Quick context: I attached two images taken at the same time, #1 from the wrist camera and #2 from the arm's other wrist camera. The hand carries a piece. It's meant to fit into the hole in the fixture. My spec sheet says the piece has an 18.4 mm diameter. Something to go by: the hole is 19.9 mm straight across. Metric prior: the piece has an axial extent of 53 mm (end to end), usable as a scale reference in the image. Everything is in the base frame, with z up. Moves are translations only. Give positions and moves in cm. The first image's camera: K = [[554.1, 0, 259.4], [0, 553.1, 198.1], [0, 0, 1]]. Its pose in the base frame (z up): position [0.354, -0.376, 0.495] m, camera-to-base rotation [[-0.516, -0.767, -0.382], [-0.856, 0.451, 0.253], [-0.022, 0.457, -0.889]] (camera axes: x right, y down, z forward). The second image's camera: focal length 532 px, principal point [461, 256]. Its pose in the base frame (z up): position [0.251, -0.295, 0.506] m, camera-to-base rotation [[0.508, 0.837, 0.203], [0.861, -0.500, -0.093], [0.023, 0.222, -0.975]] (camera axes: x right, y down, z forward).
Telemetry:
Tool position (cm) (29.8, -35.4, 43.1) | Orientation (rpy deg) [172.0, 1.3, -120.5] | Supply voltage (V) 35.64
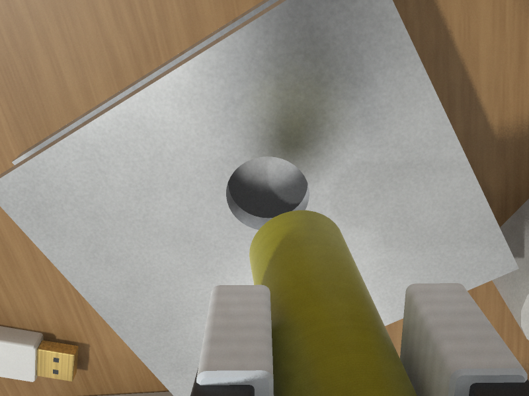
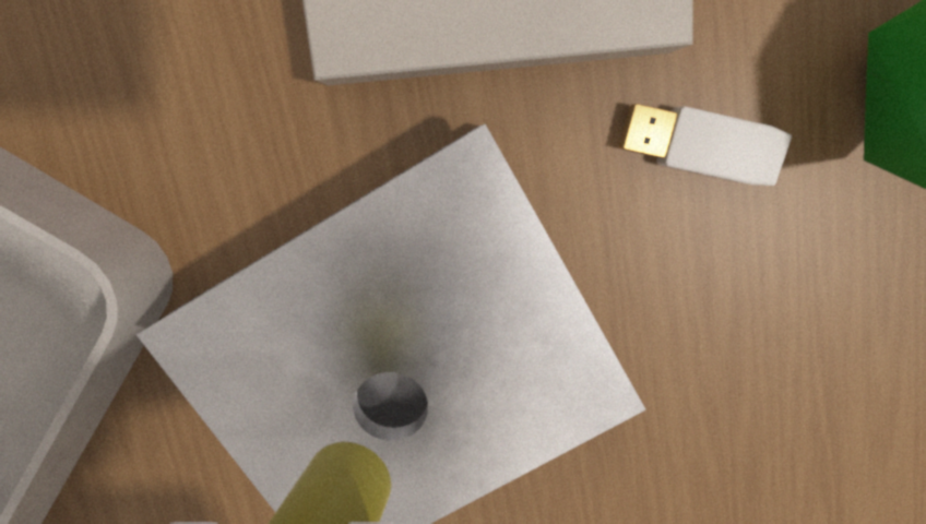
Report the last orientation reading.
[172.0, 1.3, -120.5]

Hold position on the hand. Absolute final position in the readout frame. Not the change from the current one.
(29.8, -35.4, 43.1)

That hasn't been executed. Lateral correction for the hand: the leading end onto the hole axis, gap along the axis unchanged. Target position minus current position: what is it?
(0.1, 0.6, 0.0)
